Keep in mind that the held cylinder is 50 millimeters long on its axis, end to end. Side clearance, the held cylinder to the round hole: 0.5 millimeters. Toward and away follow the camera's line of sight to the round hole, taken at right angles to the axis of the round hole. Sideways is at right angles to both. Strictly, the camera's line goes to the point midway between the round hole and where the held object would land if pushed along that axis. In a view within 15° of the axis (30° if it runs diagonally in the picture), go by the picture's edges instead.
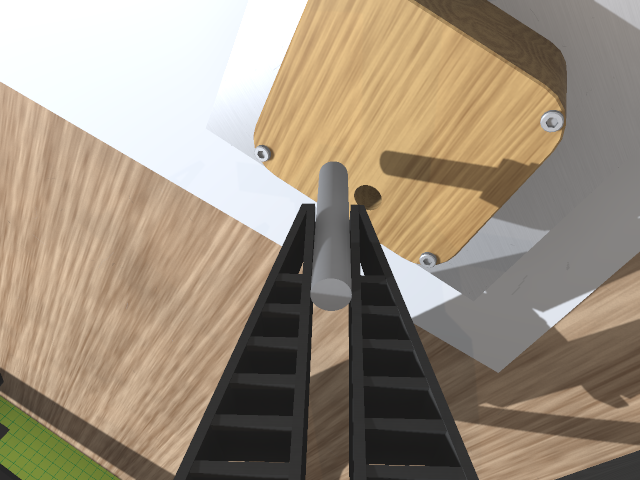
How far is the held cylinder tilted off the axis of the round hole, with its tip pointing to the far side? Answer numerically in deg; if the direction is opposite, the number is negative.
13

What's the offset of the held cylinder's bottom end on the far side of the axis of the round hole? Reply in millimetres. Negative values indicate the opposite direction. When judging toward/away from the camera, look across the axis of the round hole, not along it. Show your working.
Tip at (333, 174), round hole at (367, 197)
Gap along the axis ≈ 12.4 mm
Pushed straight in, it lands at (348, 153)
Its miss has a component of 26.2 px to the near side
Scale that way ≈ 2.95 px/mm
Offset = 26.2 / 2.95 = 8.9 mm
=> -8.9

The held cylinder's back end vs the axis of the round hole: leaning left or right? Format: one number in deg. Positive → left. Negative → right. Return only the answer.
-16
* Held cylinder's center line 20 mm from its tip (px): (332, 212)
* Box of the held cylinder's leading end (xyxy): [319, 161, 347, 187]
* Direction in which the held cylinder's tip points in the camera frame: [0.02, -0.53, 0.85]
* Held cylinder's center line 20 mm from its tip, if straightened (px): (303, 214)
